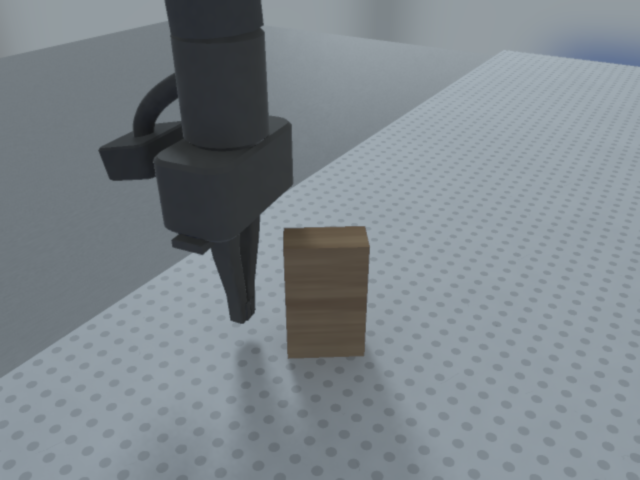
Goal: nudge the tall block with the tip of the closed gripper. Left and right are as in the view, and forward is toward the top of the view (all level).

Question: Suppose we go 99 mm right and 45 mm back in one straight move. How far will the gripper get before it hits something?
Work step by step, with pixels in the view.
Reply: Path of the gripper's tip: (243, 314) to (386, 358)
Height above the table: 16 mm to 16 mm
After 22 mm, a finger hits the tall block at (283, 227).
Answer: About 22 mm
